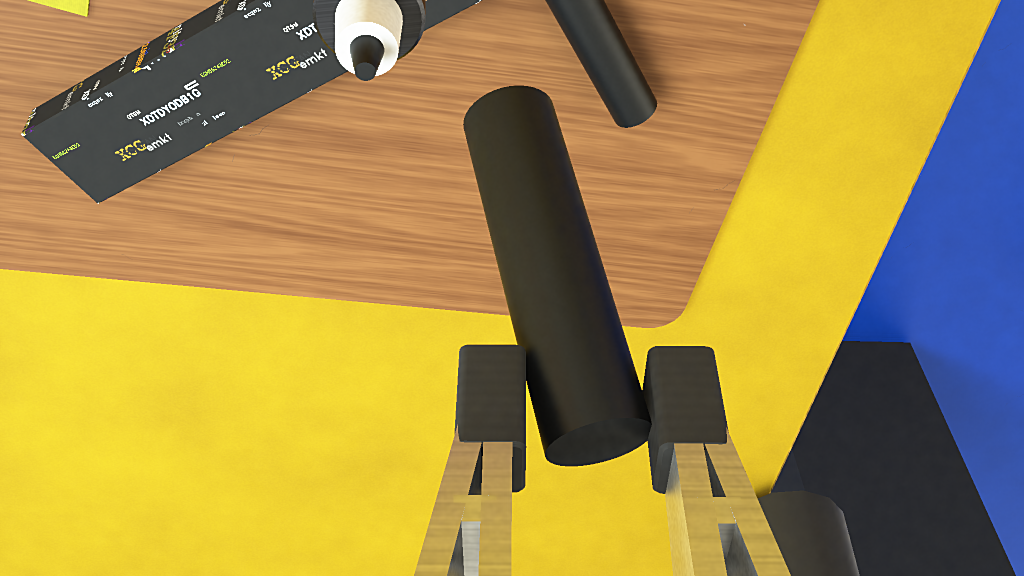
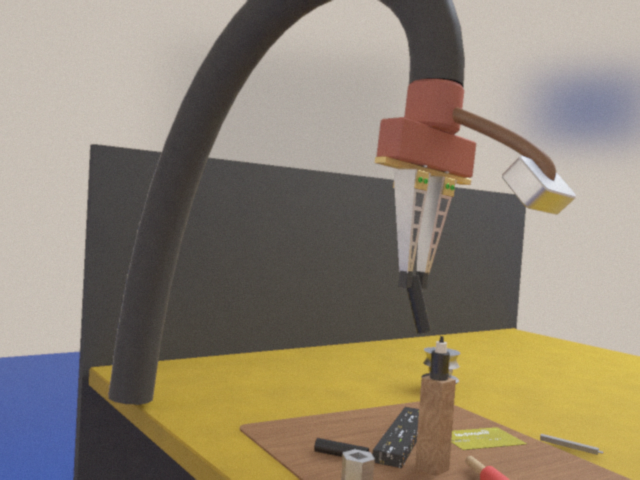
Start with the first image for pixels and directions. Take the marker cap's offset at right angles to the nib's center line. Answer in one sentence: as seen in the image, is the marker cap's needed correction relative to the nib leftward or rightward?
Its needed correction is leftward.

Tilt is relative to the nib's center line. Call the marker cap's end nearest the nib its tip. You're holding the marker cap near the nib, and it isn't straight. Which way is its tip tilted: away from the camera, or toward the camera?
toward

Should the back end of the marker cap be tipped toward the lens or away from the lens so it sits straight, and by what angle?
Toward the lens, 14°

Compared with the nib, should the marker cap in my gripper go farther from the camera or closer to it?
It should go closer to the camera.

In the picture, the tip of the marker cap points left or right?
left

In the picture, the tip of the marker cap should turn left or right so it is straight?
right

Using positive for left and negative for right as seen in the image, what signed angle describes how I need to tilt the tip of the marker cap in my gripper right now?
-9°
